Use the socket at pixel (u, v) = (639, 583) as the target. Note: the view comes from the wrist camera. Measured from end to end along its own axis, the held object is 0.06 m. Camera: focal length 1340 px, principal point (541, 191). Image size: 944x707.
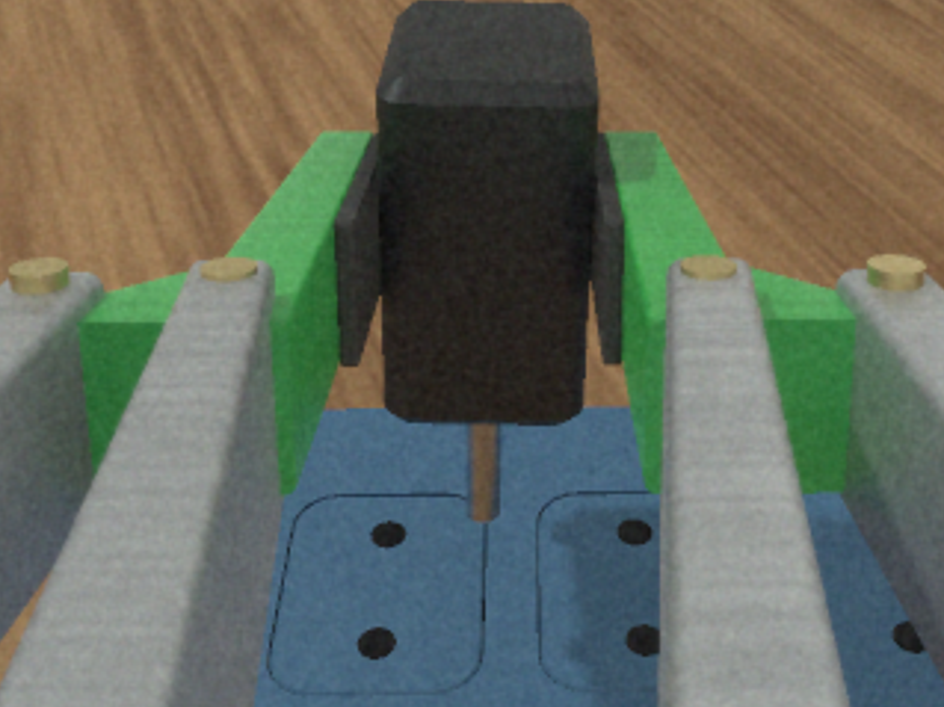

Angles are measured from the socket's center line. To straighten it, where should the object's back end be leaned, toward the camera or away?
It should be leaned toward the camera.
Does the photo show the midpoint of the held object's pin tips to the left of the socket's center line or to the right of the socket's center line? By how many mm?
left, 21 mm
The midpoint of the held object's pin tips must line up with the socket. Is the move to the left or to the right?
right
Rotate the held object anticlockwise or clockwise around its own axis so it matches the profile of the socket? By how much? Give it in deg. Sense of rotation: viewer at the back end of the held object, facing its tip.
0 deg
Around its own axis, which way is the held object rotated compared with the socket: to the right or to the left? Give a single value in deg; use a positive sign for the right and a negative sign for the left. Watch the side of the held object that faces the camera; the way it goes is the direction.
0
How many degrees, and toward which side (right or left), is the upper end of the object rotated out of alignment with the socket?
2° to the right
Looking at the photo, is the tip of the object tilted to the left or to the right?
To the left.
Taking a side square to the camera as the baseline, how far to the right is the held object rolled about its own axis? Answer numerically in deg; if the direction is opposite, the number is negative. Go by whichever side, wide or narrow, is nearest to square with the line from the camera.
-1
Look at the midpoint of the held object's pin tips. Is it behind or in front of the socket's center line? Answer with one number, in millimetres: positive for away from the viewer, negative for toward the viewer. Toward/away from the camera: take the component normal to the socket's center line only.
3
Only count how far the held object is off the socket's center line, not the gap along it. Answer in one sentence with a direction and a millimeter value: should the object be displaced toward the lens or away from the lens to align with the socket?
It should be displaced 3 mm toward the lens.
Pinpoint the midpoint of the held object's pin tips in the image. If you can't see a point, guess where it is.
(484, 468)
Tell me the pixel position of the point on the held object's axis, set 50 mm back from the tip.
(489, 120)
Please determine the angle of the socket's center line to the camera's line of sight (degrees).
41 deg
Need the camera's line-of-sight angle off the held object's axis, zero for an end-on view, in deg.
53 deg
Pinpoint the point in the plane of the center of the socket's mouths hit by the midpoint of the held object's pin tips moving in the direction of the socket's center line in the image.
(487, 564)
